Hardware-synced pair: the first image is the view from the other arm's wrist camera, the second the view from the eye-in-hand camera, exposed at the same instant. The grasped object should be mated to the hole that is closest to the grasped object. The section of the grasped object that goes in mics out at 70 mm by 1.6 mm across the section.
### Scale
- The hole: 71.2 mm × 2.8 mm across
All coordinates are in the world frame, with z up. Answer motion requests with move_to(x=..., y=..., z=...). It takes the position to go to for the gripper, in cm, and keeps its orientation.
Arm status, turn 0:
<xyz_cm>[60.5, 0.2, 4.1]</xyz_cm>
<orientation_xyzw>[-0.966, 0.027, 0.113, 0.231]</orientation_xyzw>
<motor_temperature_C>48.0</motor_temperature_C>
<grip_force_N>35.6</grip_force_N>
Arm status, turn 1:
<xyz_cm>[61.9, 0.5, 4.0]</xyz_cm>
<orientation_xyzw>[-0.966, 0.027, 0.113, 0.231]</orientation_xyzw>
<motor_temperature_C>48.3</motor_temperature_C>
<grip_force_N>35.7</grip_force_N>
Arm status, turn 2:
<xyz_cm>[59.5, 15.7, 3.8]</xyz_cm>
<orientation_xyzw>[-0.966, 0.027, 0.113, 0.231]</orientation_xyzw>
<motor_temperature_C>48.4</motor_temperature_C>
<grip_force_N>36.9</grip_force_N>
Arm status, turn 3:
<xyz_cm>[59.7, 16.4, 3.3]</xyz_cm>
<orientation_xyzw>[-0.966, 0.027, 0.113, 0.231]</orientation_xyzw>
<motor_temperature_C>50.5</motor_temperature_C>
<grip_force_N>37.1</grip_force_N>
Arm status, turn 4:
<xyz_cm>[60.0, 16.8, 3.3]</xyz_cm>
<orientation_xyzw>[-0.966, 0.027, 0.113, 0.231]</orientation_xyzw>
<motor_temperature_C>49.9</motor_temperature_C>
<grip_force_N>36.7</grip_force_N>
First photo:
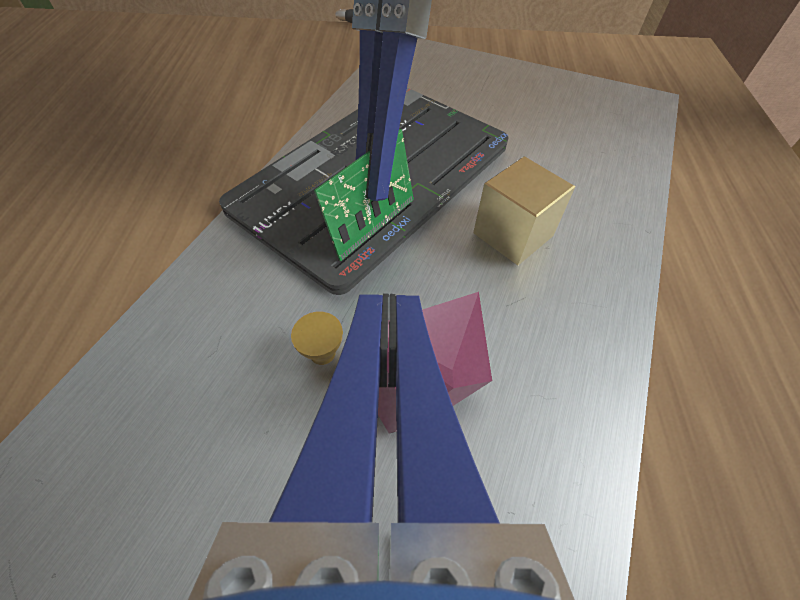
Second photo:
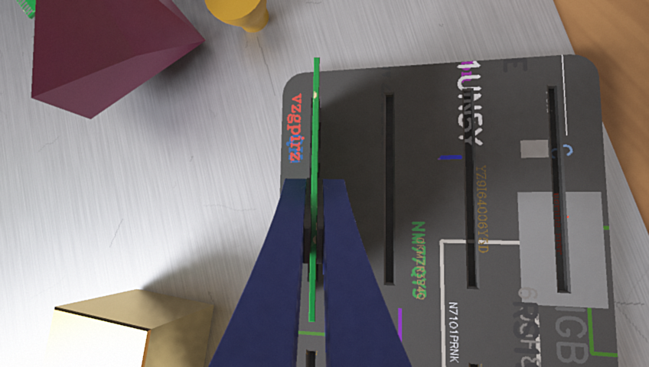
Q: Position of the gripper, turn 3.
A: [59.7, 16.4, 3.3]
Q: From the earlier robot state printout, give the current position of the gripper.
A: [60.0, 16.8, 3.3]
